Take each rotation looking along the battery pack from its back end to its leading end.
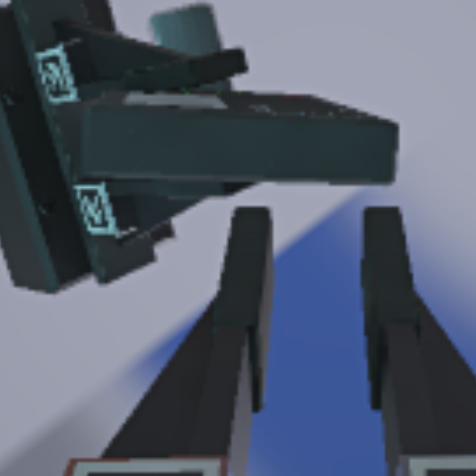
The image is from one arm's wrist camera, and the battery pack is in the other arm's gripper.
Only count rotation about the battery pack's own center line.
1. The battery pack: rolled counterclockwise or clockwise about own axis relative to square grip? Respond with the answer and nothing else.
counterclockwise
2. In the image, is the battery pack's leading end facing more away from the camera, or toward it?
toward
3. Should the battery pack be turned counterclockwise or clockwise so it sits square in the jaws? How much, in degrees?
clockwise, 17.5°
